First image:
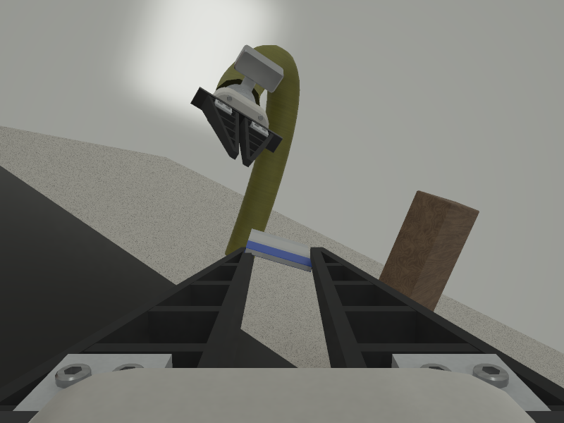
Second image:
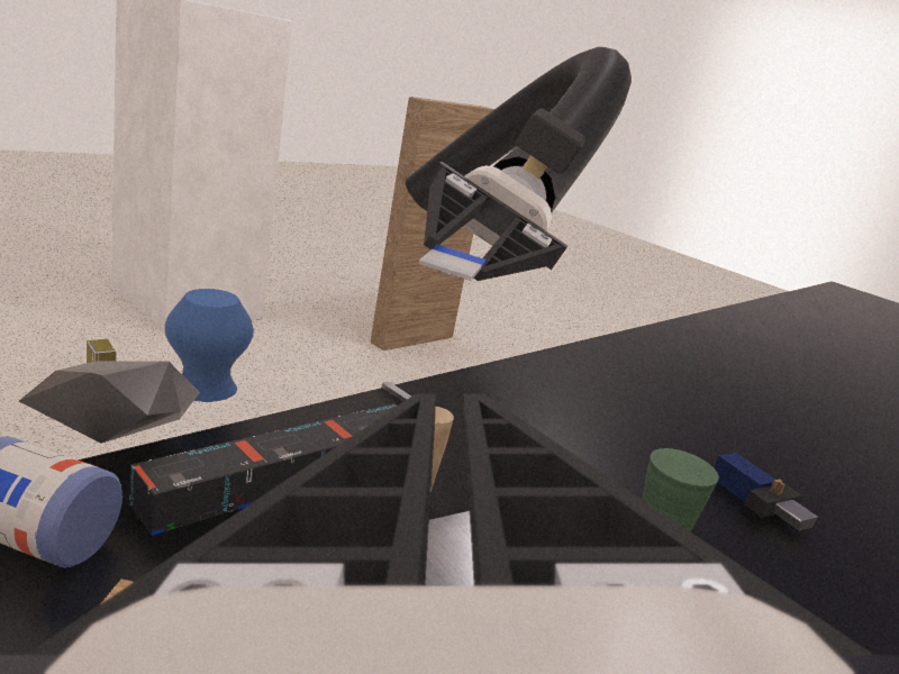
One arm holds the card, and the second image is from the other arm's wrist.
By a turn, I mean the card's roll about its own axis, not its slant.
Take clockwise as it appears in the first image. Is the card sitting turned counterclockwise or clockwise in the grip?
Clockwise
